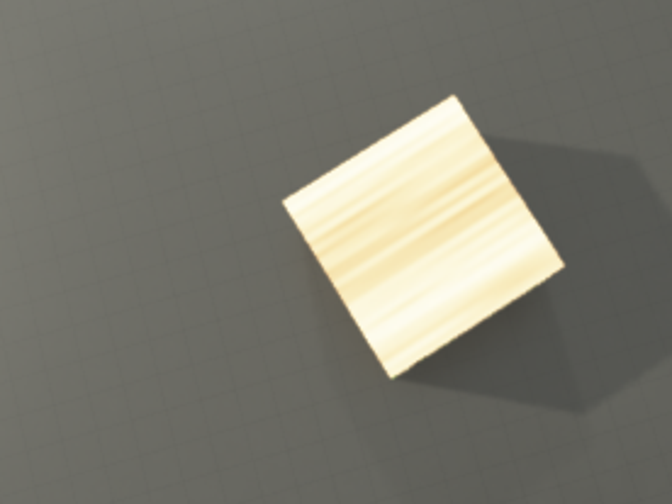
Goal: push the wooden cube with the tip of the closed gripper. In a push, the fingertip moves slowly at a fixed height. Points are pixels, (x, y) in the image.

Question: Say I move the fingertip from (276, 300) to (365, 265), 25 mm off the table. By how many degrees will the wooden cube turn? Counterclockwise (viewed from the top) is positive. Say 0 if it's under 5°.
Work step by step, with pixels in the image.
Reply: In the image, it goes mostly right.
The center of mass is at (421, 243).
The push's line passes through the center of mass.
Pushing right, through the center of mass, slides it with almost no turn.
Answer: 0
